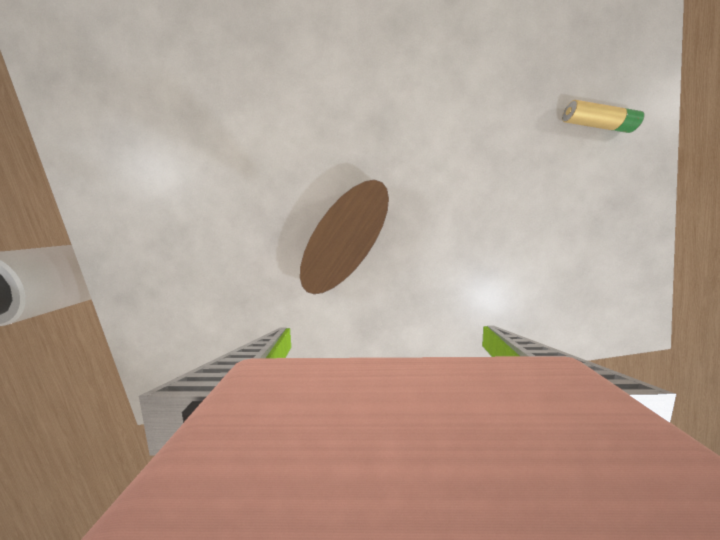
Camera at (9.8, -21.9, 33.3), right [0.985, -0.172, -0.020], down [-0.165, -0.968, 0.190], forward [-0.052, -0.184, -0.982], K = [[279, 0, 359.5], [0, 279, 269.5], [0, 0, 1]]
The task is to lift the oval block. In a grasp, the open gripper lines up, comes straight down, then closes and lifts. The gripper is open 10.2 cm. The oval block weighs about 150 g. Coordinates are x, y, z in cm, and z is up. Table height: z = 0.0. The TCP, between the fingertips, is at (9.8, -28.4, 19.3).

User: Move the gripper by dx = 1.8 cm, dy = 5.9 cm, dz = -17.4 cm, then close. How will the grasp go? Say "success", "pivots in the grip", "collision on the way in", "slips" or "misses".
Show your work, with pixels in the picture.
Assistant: Open fingertips: (336, 218) and (428, 217)
Their height above the table: 2.0 cm
Way in: a finger hits the oval block at (333, 224).
Answer: collision on the way in

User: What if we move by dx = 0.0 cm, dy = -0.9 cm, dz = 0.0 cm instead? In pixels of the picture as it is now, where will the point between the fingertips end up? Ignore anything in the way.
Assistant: (388, 351)

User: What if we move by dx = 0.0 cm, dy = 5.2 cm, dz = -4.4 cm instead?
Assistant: (368, 235)
